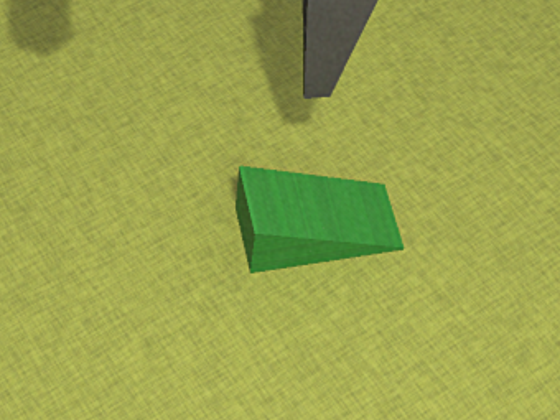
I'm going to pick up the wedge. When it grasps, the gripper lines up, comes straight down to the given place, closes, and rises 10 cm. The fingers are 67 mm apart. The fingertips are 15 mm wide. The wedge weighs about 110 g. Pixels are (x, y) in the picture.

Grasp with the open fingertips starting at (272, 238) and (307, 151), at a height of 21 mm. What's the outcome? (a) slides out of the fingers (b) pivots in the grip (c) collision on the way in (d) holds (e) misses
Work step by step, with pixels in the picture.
Way in: a finger hits the wedge at (261, 219).
Answer: c
